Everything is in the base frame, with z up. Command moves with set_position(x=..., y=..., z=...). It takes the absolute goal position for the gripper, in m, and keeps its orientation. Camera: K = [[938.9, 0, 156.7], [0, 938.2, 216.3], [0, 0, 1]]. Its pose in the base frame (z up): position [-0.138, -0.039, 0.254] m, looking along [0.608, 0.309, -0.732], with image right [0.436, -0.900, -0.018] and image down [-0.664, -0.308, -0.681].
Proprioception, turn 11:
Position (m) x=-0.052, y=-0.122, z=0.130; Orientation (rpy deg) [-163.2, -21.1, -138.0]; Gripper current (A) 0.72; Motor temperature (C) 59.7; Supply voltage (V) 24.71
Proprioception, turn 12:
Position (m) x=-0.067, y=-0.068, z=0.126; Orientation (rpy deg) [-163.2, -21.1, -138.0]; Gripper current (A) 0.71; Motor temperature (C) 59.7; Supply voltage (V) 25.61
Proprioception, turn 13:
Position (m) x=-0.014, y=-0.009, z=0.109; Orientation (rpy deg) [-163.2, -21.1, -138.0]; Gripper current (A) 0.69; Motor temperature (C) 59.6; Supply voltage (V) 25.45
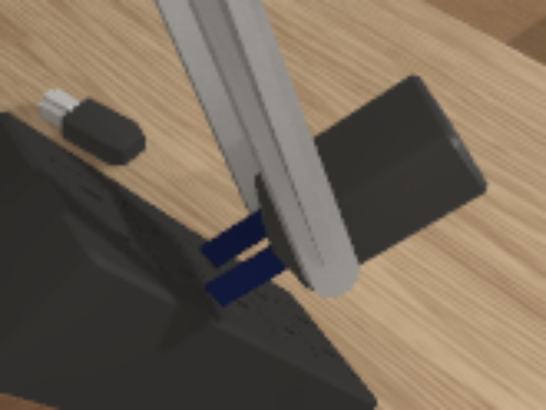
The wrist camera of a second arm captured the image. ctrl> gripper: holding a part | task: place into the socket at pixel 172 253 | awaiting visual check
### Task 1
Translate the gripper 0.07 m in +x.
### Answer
set_position(x=0.056, y=-0.009, z=0.109)
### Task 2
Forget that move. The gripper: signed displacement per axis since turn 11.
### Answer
x=0.038, y=0.113, z=-0.021
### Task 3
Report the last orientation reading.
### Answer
[-163.2, -21.1, -138.0]
